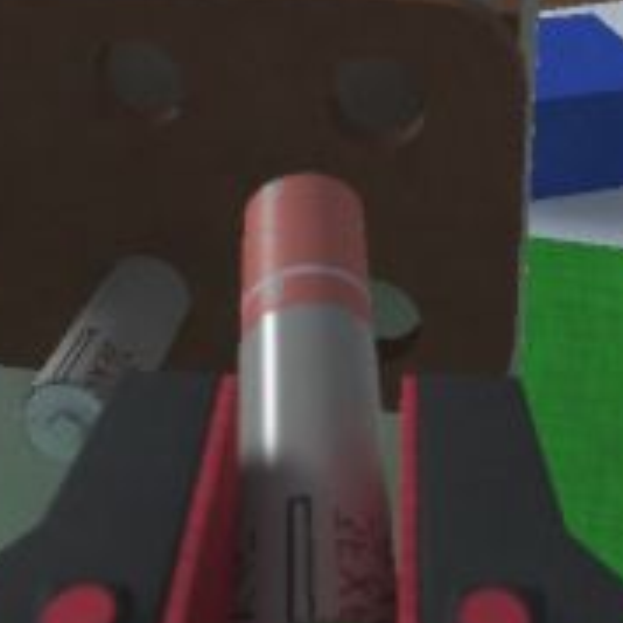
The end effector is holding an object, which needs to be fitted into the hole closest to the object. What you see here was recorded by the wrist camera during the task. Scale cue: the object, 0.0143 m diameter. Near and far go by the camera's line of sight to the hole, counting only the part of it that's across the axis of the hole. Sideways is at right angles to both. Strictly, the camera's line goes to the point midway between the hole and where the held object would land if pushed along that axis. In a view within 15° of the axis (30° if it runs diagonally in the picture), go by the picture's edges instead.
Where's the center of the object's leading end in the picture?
(303, 215)
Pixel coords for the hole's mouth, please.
(375, 104)
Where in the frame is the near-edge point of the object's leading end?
(323, 173)
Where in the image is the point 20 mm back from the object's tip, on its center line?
(308, 356)
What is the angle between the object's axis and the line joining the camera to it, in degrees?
45
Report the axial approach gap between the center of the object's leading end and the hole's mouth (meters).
0.0307
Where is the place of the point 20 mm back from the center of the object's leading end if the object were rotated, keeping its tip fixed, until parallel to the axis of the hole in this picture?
(257, 320)
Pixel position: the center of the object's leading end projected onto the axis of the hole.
(331, 218)
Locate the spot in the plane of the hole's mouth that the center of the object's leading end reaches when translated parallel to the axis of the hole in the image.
(352, 102)
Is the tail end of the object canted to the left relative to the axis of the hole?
no
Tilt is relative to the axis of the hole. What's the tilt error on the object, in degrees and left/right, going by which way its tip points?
19° left
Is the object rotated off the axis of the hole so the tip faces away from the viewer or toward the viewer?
toward
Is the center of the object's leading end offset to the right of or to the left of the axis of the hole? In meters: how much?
0.0032 m left
